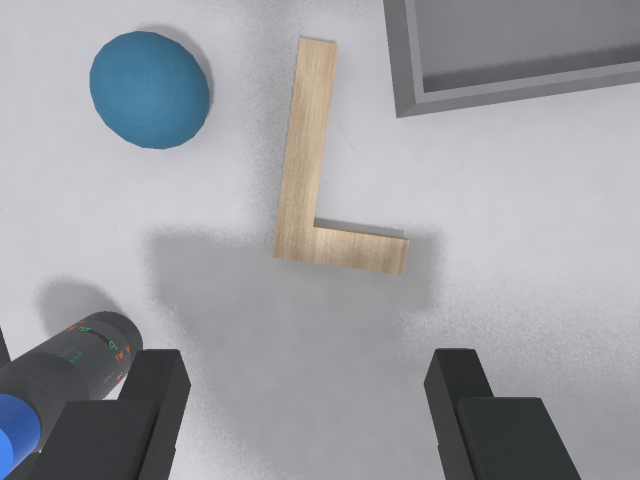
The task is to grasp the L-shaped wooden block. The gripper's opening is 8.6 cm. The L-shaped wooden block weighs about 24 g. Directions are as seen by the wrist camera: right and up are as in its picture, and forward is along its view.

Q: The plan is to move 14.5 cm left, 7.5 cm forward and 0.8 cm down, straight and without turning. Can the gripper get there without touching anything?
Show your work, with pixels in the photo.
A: Path of the gripper's tip: (308, 363) to (50, 334)
Height above the table: 8.4 cm to 0.7 cm
After 4.0 cm, a finger hits the bottle at (37, 427).
Answer: No
